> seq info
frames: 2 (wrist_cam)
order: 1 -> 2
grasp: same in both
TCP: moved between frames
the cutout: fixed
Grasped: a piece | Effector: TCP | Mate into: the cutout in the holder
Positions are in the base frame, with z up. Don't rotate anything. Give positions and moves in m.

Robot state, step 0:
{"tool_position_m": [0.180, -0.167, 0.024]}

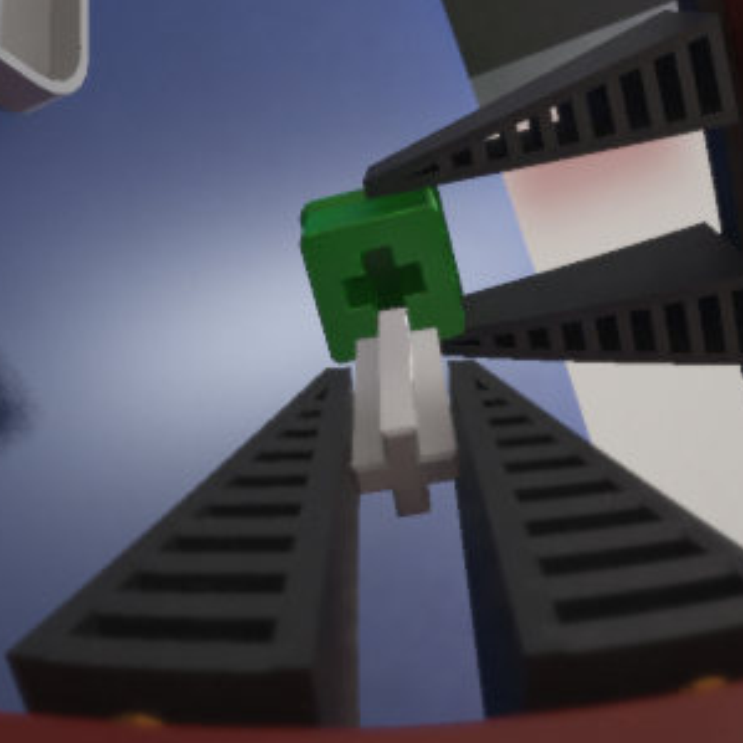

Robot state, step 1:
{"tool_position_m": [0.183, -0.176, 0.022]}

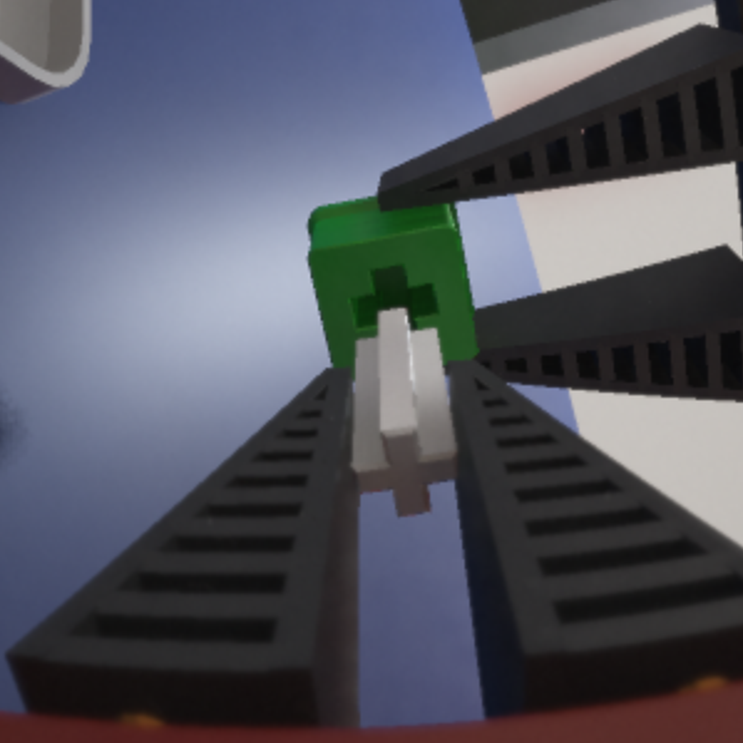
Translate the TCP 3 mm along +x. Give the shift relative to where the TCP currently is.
[0.003, 0.000, 0.000]
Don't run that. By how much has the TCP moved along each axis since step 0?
[0.003, -0.009, -0.002]
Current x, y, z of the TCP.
[0.183, -0.176, 0.022]
